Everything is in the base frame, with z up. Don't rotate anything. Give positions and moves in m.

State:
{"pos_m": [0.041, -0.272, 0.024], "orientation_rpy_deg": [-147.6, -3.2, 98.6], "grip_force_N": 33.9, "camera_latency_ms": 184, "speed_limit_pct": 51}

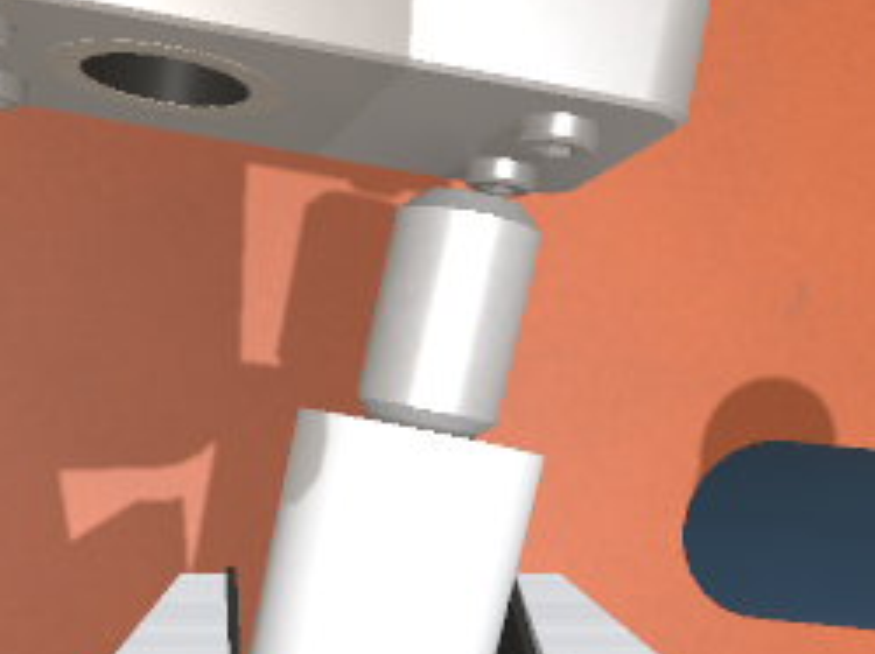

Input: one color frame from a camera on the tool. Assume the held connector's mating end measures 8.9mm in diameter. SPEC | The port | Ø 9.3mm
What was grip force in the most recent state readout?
33.9 N
